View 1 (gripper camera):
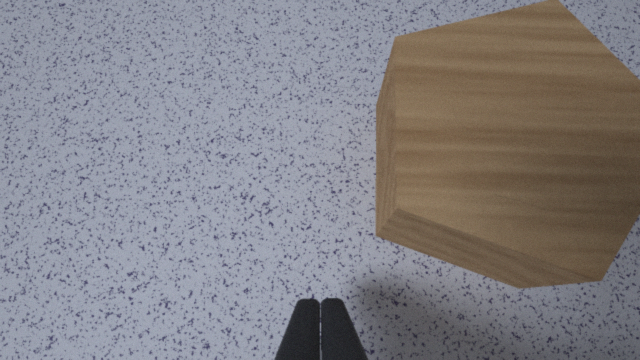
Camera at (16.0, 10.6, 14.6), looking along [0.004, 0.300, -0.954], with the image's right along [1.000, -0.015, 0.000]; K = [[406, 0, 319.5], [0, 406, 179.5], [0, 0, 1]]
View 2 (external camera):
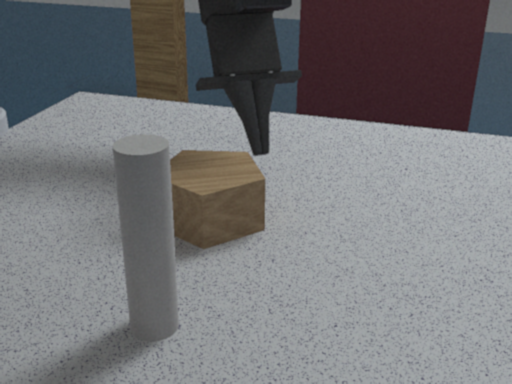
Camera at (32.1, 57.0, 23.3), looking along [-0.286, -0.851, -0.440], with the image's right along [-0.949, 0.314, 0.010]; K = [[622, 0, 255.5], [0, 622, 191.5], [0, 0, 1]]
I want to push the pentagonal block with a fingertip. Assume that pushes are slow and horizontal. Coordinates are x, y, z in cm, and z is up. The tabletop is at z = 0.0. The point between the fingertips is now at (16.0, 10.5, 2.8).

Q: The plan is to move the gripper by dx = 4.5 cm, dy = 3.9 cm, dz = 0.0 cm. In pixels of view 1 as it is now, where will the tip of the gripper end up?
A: (466, 177)

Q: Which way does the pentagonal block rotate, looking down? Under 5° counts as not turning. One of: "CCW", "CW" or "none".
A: none
